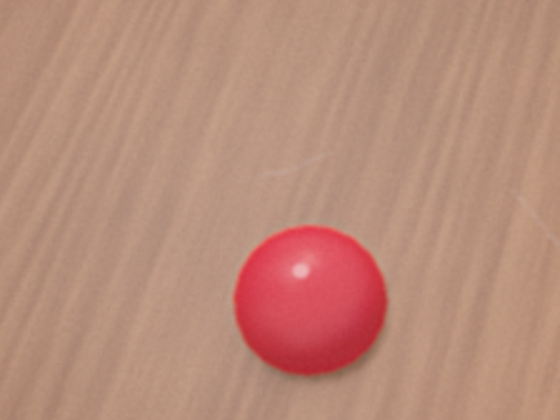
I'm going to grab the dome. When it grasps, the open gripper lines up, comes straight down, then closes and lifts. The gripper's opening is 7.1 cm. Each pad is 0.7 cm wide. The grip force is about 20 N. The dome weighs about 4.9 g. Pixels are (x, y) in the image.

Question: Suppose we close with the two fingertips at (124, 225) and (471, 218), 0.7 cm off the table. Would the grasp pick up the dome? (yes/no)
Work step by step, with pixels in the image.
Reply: Way in: clear.
The fingers overlap it by 0.4 cm from their tips.
They only catch its edge, so the first finger pushes it aside.
Answer: no
